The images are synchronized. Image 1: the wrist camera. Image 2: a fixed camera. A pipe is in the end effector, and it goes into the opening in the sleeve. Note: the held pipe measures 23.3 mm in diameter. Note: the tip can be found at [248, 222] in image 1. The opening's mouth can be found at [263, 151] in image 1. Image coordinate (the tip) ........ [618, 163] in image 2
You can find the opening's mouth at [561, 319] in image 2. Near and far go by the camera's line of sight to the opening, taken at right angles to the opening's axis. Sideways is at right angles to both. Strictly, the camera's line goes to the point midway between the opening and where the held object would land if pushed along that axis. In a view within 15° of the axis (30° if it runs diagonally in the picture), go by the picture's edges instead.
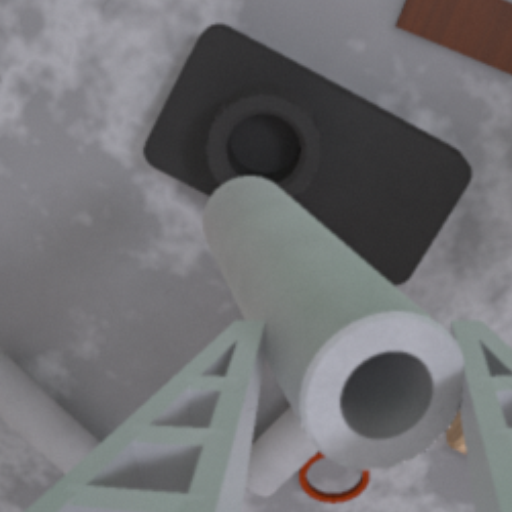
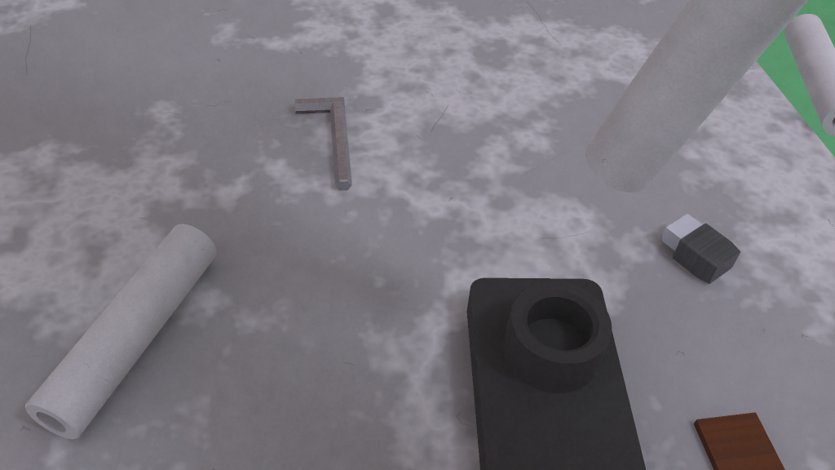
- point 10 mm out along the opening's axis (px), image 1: [261, 159]
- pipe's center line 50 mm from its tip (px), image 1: [295, 281]
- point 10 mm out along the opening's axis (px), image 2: [565, 304]
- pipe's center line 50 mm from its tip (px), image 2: [709, 46]
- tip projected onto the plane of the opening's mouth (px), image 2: [570, 315]
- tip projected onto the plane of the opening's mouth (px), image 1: [262, 138]

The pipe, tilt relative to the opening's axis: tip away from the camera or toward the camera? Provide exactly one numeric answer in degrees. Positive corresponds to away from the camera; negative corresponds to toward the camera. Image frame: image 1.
10

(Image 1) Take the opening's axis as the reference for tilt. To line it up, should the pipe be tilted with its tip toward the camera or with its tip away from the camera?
Tilt it 10° with its tip toward the camera.

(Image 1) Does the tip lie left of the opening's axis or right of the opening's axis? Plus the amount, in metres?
left, 0.0010 m

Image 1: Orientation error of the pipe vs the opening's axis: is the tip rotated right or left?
left

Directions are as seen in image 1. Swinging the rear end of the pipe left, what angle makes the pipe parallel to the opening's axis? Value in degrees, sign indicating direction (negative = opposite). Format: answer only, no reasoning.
12

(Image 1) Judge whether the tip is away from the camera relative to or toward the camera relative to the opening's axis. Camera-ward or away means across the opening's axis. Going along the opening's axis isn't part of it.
toward

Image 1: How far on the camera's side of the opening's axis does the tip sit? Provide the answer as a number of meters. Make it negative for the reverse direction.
0.0047
